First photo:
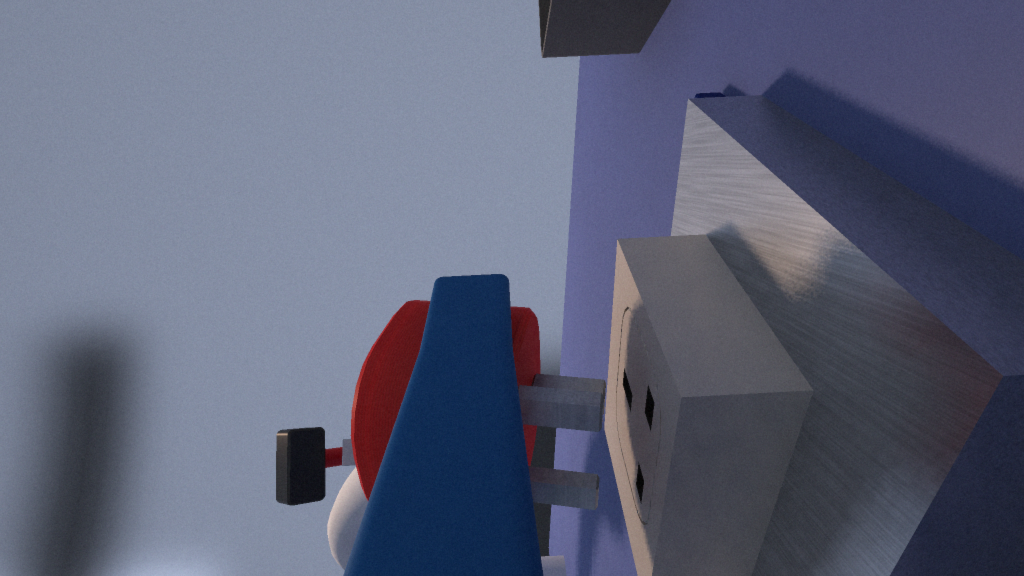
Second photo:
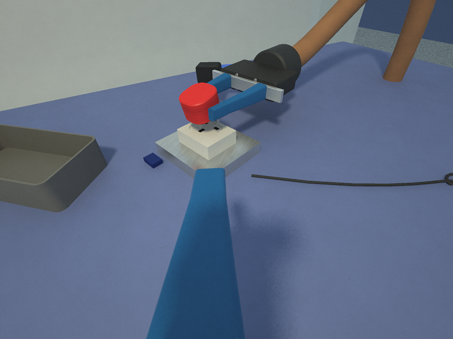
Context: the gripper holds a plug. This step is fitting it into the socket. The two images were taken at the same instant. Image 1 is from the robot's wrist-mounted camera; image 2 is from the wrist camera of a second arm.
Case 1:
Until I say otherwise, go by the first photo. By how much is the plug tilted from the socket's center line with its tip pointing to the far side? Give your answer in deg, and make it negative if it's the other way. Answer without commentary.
-9
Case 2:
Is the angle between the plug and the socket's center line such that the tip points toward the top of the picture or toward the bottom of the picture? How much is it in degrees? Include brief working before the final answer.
Tip at x=603, y=421
30 mm back along its center line: x=466, y=407
If it were straight, that would be at x=462, y=428
The difference has a component of 21.3 px toward the top of the picture
At about 4.71 px/mm, that's 21.3 / 4.71 = 4.5 mm
Its back end leans asin(4.5 / 30) = 9° that way, so its tip points toward the bottom of the picture
Answer: 9° down
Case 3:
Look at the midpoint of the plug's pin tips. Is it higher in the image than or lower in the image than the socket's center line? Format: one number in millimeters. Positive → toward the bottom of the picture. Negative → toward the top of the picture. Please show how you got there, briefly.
Tip at x=603, y=421, socket at x=634, y=413
Gap along the axis ≈ 7.2 mm
Pushed straight in, it lands at x=636, y=419
Its miss has a component of 6.2 px toward the bottom of the picture
Scale that way ≈ 4.79 px/mm
Offset = 6.2 / 4.79 = 1.3 mm
Answer: 1.3
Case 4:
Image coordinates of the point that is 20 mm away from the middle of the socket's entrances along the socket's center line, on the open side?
x=542, y=418
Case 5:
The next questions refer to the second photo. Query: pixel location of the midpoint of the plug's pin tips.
x=206, y=122
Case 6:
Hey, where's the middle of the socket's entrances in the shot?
x=205, y=128
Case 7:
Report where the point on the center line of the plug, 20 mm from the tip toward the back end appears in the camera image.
x=202, y=111
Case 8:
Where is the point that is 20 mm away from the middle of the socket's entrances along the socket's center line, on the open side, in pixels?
x=204, y=115
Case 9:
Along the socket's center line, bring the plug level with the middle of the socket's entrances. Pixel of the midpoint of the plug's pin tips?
x=206, y=127
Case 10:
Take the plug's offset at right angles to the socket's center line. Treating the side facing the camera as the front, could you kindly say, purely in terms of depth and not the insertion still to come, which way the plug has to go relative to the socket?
Toward the front
